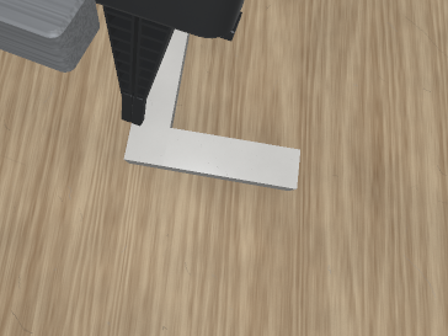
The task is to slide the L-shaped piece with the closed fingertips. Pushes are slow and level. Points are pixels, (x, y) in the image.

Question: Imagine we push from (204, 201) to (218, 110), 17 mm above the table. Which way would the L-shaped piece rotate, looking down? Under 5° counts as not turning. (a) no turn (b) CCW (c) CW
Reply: b
